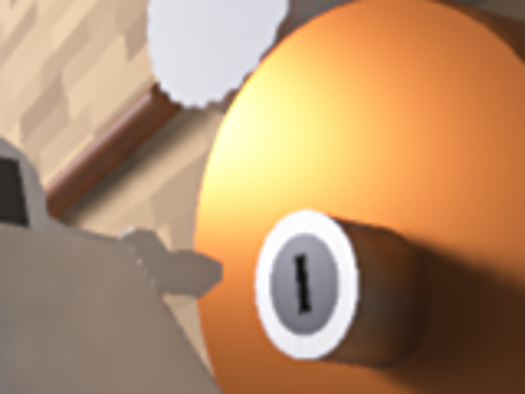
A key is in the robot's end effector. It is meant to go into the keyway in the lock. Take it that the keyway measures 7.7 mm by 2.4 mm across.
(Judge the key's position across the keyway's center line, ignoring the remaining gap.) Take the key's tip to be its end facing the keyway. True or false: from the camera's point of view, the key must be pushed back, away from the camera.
False
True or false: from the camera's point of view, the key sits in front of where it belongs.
False
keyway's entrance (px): [302, 283]
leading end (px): [218, 271]
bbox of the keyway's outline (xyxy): [293, 252, 312, 314]
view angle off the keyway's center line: 51°
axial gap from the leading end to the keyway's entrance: 11.8 mm
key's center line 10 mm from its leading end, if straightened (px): [150, 259]
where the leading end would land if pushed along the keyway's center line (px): [293, 284]
